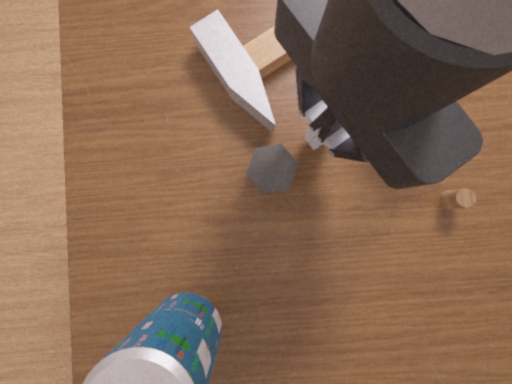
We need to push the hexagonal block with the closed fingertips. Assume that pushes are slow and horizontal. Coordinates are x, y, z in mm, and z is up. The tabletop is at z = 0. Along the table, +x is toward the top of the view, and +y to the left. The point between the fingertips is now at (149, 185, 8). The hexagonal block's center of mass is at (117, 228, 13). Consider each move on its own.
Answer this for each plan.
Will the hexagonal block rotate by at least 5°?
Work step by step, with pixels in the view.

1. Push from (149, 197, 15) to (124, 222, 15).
Center of mass: (271, 170)
Path: (305, 134) to (279, 161)
The line of the push goes through the center of mass.
That leaves almost no lever to turn it.
Answer: No.

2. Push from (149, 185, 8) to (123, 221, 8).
Center of mass: (271, 170)
Path: (317, 137) to (279, 164)
The line of the push goes through the center of mass.
That leaves almost no lever to turn it.
Answer: No.

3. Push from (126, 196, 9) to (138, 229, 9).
Center of mass: (271, 170)
Path: (306, 161) to (270, 148)
Looking along the push, its line passes 19 mm right of the center of mass.
Pushing on the right turns it counterclockwise.
Answer: Yes.

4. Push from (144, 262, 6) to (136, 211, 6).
Center of mass: (271, 170)
Path: (235, 142) to (289, 151)
Looking along the push, its line passes 21 mm left of the center of mass.
Pushing on the left turns it clockwise.
Answer: Yes.

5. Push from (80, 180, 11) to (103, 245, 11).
Center of mass: (271, 170)
Path: (325, 211) to (253, 186)
Looking along the push, its line passes 19 mm left of the center of mass.
Pushing on the left turns it clockwise.
Answer: Yes.

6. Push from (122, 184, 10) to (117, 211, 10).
Center of mass: (271, 170)
Path: (319, 165) to (290, 170)
Looking along the push, its line passes 3 mm left of the center of mass.
That leaves almost no lever to turn it.
Answer: No.
